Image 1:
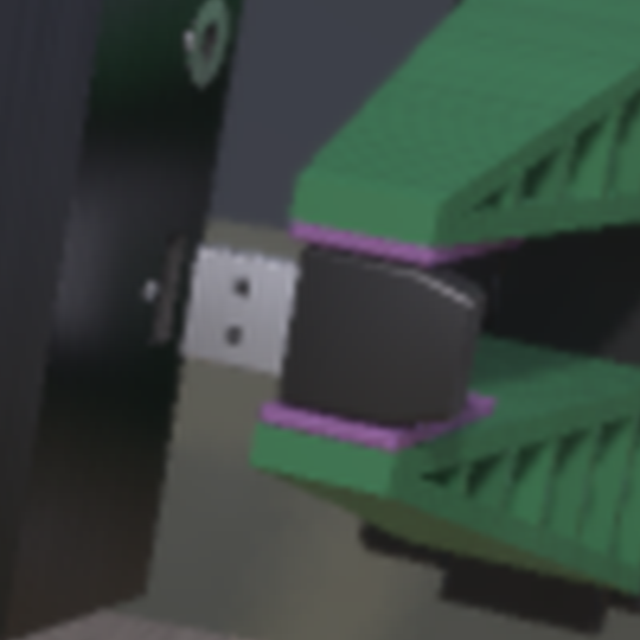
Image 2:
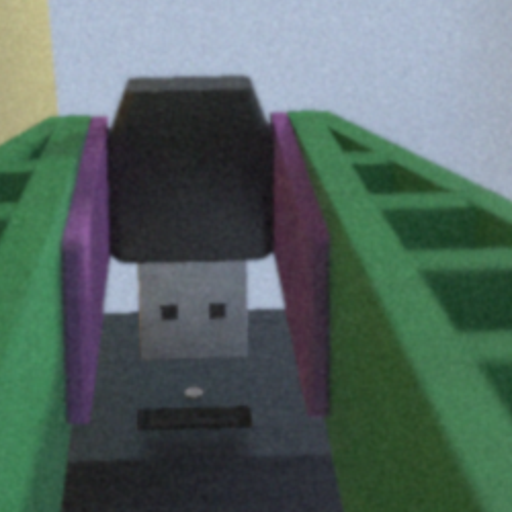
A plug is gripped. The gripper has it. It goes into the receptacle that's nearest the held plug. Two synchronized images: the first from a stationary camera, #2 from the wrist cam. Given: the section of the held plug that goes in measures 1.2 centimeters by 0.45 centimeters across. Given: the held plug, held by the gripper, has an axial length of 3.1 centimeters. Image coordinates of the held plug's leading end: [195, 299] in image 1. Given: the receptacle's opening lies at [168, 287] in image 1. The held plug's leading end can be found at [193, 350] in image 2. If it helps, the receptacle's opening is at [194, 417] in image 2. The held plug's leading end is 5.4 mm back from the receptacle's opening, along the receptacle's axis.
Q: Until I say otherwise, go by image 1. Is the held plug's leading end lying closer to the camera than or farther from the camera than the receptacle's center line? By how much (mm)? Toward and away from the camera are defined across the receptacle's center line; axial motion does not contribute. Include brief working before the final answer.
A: Image 1: tip at [195, 299], receptacle at [168, 287]
Image 2: tip at [193, 350], receptacle at [194, 417]
Let g be the gap along the axis, d the offset away from image 1's camera, and s the offset downward in image 1
s ≈ 0.6 mm
In image 1 it looks 3.2 mm out along the axis: 0.93 g + 0.37 d = 3.2
In image 2 it looks 7.1 mm out along the axis: 0.89 g - 0.45 d + 0.06 s = 7.1
Solving: g = 5.4 mm, d = -5.0 mm
Final answer: Closer, 5.0 mm
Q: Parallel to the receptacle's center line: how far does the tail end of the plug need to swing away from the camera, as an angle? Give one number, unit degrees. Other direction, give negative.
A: -3
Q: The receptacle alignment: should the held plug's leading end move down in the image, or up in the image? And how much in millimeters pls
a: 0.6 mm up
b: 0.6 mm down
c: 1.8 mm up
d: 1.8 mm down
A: a
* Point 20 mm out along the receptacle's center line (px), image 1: [335, 323]
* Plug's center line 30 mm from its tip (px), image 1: [458, 354]
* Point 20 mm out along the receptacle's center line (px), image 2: [191, 239]
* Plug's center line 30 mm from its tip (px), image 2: [189, 91]
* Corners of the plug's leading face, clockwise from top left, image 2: [140, 342], [245, 339], [248, 358], [139, 361]
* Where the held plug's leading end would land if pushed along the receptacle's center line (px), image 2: [194, 396]
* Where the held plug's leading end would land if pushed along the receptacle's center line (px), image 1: [150, 289]
